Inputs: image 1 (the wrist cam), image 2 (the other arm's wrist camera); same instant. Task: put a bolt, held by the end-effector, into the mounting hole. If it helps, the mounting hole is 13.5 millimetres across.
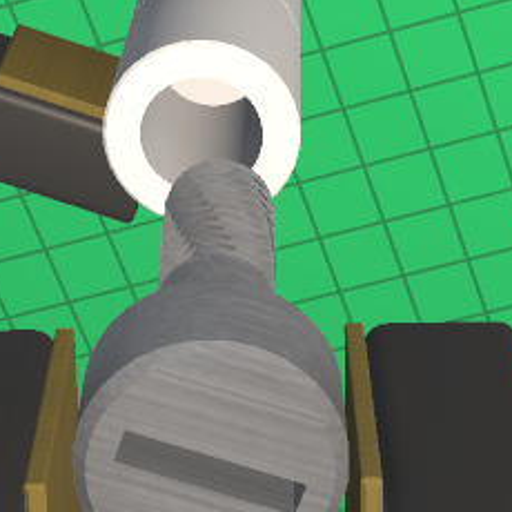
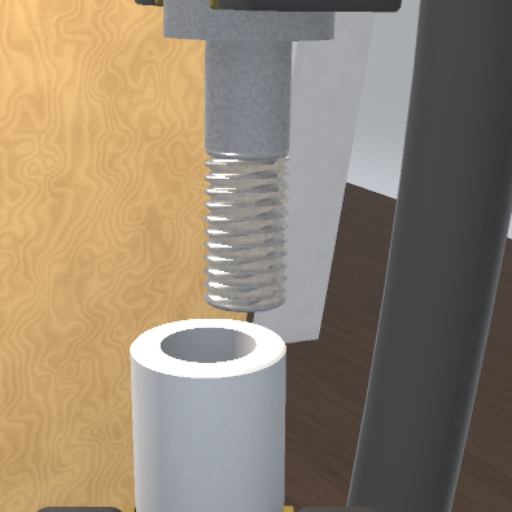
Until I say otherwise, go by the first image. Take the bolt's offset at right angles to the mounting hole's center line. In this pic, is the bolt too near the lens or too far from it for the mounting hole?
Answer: Too far
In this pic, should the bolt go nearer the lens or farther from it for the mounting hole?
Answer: Nearer
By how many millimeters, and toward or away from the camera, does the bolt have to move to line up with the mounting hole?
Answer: 6 mm toward the camera.
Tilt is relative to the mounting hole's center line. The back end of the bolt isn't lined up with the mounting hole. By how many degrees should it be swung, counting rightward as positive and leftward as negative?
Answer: -2°
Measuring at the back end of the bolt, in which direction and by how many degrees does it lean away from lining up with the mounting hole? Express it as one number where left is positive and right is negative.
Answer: -2°
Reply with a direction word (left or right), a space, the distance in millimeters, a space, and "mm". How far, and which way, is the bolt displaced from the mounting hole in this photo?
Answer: right 3 mm
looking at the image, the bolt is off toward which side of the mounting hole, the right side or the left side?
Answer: the right side
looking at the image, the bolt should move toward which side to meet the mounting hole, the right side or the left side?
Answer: the left side
